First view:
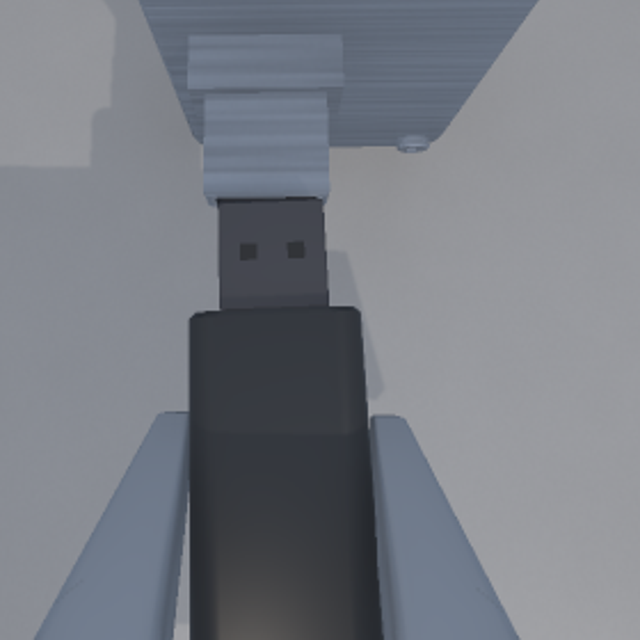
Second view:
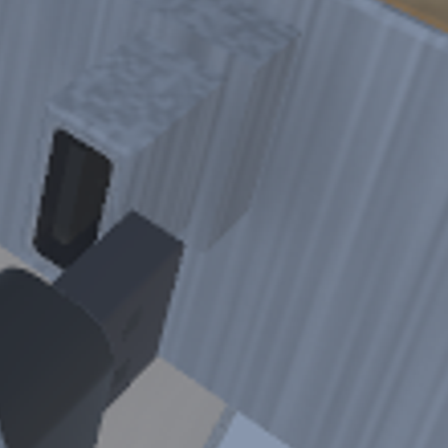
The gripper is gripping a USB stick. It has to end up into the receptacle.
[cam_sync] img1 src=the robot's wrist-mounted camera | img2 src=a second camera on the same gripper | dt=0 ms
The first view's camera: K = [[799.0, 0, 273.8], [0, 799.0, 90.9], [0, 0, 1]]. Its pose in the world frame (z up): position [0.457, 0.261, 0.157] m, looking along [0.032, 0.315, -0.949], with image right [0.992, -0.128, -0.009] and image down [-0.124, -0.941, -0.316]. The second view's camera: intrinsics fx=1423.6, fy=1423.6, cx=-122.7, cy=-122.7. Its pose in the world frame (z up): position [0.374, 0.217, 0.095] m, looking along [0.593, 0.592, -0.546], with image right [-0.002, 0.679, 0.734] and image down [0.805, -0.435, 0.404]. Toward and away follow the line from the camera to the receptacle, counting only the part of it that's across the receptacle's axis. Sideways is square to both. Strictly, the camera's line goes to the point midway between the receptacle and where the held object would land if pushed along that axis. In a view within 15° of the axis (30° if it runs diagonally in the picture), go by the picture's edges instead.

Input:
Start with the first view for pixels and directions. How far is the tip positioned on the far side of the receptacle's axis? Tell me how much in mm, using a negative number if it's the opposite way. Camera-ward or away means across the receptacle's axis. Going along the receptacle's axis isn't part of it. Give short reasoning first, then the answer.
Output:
The first view: tip at (270, 203), receptacle at (267, 200)
The second view: tip at (145, 283), receptacle at (71, 206)
Let g be the gap along the axis, d the offset away from the first view's camera, and s the offset to the right in the first view
s ≈ 0.4 mm
In the first view it looks 0.3 mm out along the axis: 0.98 g + 0.18 d = 0.3
In the second view it looks 7.3 mm across the axis (down is positive): -0.9 d + 0.43 s = 7.3
Solving: g = 1.8 mm, d = -7.9 mm
Answer: -7.9
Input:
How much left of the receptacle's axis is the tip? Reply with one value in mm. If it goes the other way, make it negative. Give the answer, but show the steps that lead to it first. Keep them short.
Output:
Tip at (270, 203), receptacle at (267, 200)
Gap along the axis ≈ 1.8 mm
Pushed straight in, it lands at (270, 188)
Its miss has a component of 3.6 px right
Scale that way ≈ 8.25 px/mm
Offset = 3.6 / 8.25 = 0.4 mm
Answer: -0.4
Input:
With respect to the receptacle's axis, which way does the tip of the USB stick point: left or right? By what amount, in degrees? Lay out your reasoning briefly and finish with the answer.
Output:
Tip at (270, 203)
30 mm back along its center line: (281, 490)
If it were straight, that would be at (272, 490)
The difference has a component of 8.8 px right
At about 9.62 px/mm, that's 8.8 / 9.62 = 0.9 mm
Its back end leans asin(0.9 / 30) = 2° that way, so its tip points left
Answer: left, 2°
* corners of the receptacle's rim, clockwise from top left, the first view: (214, 197), (318, 196), (316, 204), (217, 205)
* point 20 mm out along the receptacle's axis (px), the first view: (267, 369)
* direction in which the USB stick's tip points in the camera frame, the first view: [-0.04, -0.95, 0.32]
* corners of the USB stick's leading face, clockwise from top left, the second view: (132, 206), (187, 241), (157, 357), (106, 322)
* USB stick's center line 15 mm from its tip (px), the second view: (16, 410)
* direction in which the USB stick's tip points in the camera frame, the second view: [0.67, -0.36, 0.64]
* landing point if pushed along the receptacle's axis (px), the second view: (159, 270)
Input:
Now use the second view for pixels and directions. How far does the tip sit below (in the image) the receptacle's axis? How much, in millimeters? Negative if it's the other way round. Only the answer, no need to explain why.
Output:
7.5
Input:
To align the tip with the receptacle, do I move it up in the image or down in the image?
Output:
up
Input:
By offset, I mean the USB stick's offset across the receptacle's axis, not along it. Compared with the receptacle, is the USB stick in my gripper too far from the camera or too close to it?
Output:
It's too close to the camera.
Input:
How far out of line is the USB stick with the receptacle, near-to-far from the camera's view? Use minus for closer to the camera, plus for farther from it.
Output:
-2.7 mm
